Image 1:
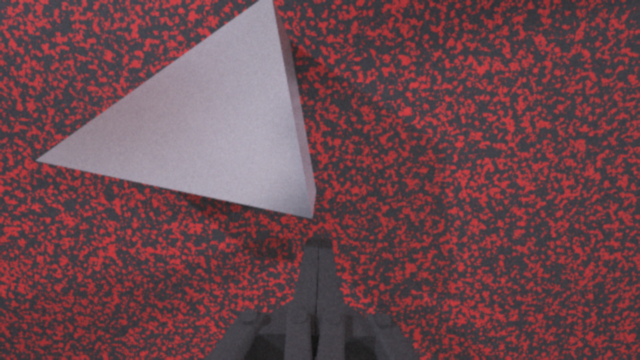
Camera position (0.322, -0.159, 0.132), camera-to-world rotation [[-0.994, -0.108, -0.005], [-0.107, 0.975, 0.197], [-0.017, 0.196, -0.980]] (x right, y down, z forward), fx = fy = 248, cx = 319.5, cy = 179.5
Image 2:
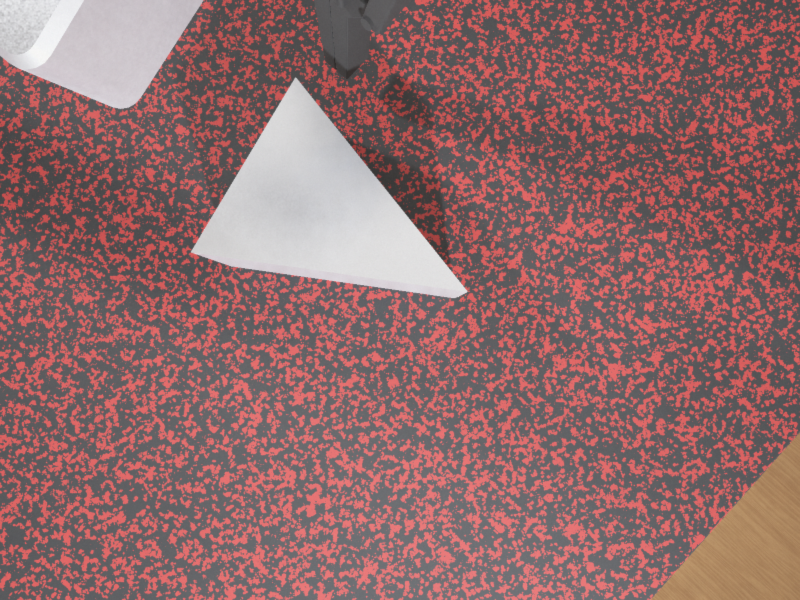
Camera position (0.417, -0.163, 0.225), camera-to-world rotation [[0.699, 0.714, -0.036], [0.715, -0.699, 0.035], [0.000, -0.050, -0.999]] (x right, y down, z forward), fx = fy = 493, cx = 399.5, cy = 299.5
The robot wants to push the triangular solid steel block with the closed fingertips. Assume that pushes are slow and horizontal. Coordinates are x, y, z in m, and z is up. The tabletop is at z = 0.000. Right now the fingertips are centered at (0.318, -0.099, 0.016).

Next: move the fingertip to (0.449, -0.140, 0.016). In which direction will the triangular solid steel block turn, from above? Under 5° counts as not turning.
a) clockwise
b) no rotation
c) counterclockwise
b

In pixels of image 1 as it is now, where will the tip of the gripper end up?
(53, 141)
